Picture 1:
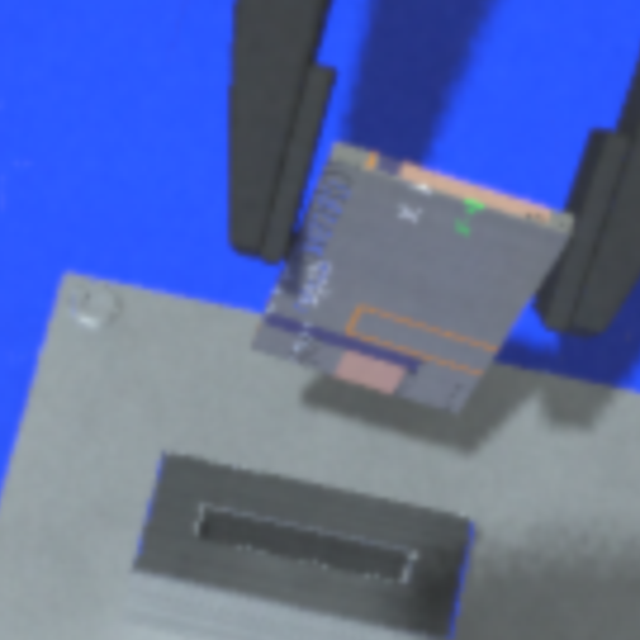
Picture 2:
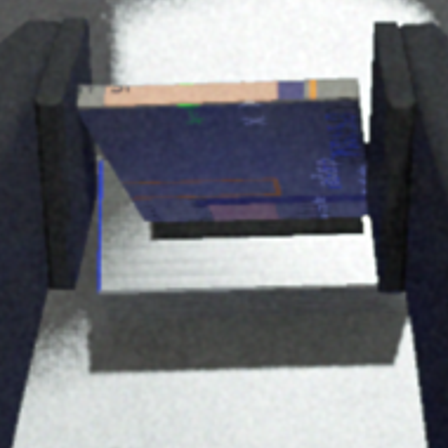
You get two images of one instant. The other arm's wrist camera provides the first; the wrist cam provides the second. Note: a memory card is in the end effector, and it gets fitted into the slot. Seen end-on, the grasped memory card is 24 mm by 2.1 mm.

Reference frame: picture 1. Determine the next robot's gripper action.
Swing the memory card's top 6.0° left, pivoting on its lower end. Roll it 2.0° counterclockwise, as seen from its top. Move the memory card 7 mm closer to the camera. Then guide it straight in.
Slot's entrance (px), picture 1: (304, 543)
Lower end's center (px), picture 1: (355, 374)
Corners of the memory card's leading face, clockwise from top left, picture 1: (254, 334), (460, 399), (456, 415), (249, 350)
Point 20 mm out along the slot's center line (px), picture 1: (333, 455)
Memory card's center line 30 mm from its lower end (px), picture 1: (446, 200)
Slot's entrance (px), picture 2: (257, 220)
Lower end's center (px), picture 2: (257, 210)
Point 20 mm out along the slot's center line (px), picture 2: (256, 164)
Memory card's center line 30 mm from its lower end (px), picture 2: (219, 101)
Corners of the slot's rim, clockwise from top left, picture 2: (152, 206), (361, 201), (363, 233), (152, 239)
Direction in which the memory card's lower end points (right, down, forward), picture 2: [0.11, 0.34, 0.93]
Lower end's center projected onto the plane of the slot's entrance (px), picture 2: (258, 275)
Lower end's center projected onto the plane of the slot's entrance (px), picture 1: (316, 493)
